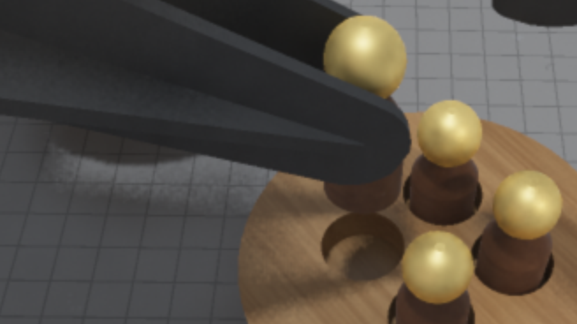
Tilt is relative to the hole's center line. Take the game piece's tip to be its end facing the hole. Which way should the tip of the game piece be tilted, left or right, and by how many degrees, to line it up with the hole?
Right, 2 degrees

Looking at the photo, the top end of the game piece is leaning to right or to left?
right

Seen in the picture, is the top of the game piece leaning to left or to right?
right

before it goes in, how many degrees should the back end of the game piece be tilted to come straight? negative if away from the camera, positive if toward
+6°

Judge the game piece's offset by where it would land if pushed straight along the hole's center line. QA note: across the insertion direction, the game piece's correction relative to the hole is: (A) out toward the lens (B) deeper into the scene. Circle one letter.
B
